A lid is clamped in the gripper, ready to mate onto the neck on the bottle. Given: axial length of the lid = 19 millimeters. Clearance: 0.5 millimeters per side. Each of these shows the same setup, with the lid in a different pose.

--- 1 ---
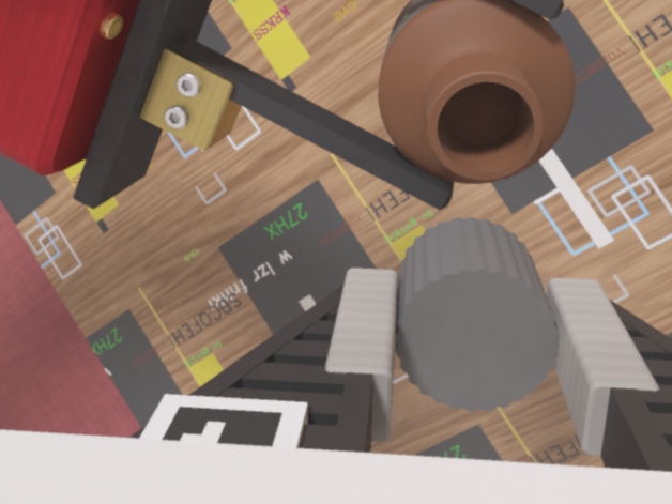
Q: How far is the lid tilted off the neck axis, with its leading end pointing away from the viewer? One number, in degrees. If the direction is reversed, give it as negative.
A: 3
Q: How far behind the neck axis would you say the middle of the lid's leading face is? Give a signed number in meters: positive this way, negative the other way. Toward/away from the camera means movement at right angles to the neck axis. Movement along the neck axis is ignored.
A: 0.0286
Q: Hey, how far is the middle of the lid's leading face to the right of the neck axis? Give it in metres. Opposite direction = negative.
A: -0.0080

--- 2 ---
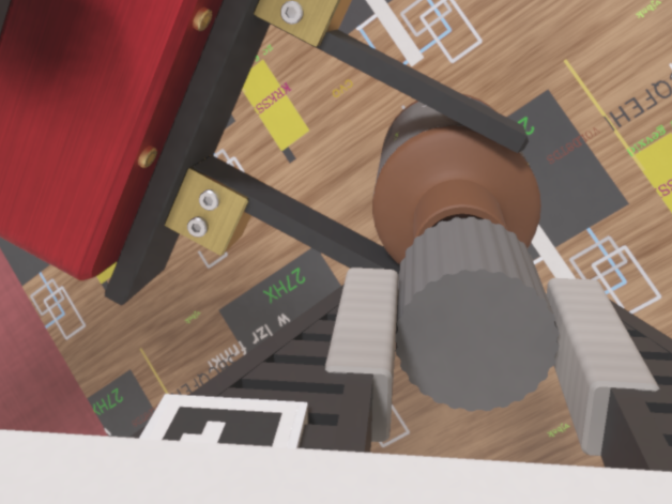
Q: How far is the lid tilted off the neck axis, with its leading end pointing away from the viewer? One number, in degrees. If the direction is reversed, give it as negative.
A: 0
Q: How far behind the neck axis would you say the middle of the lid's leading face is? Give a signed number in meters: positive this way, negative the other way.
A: 0.0000
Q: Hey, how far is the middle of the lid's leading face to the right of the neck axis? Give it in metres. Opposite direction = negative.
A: 0.0000

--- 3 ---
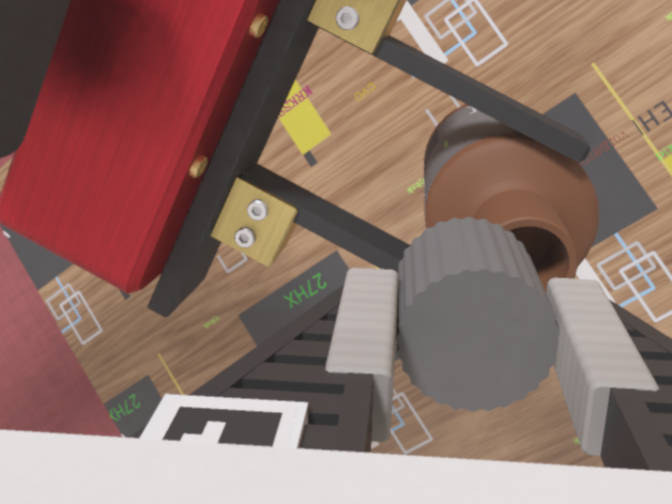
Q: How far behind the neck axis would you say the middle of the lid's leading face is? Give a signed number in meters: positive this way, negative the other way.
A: -0.0044
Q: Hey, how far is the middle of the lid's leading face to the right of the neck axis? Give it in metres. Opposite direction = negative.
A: -0.0124

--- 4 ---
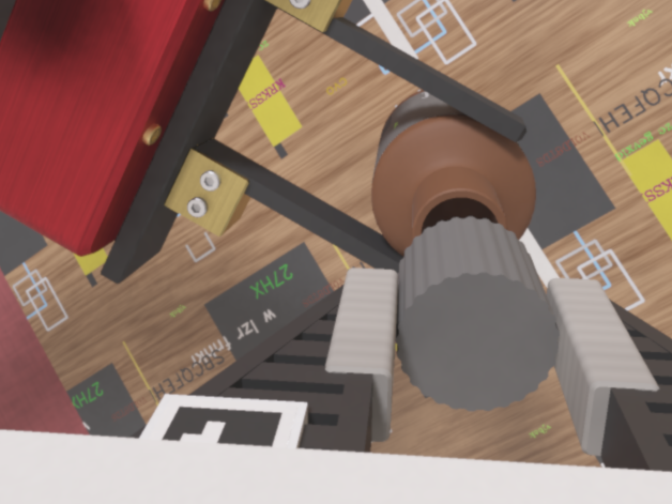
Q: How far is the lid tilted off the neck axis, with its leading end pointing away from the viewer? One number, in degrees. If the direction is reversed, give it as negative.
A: -3
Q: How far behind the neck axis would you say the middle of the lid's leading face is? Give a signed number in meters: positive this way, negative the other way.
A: 0.0019
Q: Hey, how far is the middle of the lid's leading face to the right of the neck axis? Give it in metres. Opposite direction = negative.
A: -0.0006
